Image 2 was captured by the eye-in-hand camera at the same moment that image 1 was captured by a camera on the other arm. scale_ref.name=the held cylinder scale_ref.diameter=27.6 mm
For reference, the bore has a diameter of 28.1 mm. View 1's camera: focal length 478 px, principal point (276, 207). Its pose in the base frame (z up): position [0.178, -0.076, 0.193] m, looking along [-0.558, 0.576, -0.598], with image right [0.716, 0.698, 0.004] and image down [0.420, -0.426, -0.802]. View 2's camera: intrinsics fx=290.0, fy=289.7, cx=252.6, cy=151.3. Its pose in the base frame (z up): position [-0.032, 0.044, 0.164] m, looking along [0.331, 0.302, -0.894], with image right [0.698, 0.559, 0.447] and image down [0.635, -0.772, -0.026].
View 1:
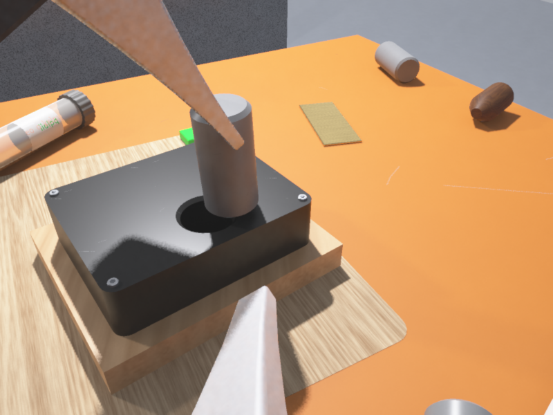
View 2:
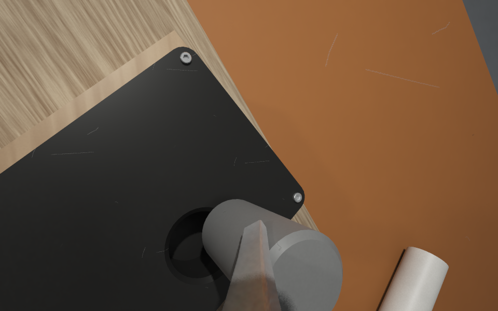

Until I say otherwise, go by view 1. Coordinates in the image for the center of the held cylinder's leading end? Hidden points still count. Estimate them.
(232, 203)
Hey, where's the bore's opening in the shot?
(207, 213)
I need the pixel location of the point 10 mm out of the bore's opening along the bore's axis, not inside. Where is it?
(206, 196)
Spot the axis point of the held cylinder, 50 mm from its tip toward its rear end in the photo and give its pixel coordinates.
(221, 114)
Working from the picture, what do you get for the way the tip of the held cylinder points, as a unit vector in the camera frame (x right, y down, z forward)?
[0.04, 0.78, 0.62]
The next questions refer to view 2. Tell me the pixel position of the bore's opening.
(203, 245)
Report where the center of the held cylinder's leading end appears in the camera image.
(232, 230)
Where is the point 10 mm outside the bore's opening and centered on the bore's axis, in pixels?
(211, 252)
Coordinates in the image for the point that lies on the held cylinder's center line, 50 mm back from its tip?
(296, 277)
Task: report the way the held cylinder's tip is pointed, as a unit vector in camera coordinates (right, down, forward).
[-0.41, -0.01, 0.91]
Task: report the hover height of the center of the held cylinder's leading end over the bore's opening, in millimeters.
3.0 mm
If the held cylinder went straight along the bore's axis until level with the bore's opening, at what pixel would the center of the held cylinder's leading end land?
(229, 228)
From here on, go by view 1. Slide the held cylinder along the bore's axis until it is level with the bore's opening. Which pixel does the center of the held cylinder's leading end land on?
(232, 207)
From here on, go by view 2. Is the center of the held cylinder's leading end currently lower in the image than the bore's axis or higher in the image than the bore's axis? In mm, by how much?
Higher, 5.7 mm
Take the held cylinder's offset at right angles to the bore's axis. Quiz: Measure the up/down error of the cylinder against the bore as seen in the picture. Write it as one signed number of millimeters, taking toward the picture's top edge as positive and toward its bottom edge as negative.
+5.7 mm
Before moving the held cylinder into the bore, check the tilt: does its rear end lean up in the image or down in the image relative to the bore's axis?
Down
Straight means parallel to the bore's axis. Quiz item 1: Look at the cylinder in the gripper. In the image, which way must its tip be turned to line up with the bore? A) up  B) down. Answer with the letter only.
B
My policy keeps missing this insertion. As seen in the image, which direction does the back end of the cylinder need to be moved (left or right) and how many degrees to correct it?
Right, 2.2 degrees
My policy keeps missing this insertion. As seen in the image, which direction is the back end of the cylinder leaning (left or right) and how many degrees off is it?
Left, 2.2 degrees
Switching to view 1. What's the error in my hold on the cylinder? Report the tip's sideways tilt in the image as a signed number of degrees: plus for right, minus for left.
2.6°
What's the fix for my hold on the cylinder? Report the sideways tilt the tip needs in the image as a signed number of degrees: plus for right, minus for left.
-2.6°
